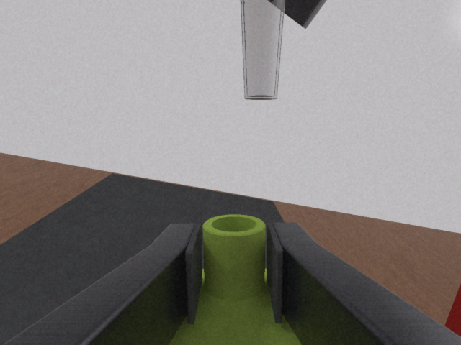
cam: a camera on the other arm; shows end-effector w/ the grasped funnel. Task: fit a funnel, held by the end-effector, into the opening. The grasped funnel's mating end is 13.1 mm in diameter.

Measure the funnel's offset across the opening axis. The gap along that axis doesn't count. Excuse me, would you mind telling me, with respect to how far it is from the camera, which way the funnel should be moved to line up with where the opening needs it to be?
Nearer the camera

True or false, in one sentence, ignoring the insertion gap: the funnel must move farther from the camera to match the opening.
False, it must not move farther from the camera.

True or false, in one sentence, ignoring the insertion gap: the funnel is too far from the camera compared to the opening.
True, it is too far from the camera.

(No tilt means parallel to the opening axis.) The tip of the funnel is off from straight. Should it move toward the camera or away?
toward

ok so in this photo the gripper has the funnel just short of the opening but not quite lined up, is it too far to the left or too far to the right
too far to the right

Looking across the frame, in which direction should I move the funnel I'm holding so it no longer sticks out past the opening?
To the left.

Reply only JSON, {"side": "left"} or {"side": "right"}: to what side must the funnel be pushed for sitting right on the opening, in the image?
{"side": "left"}
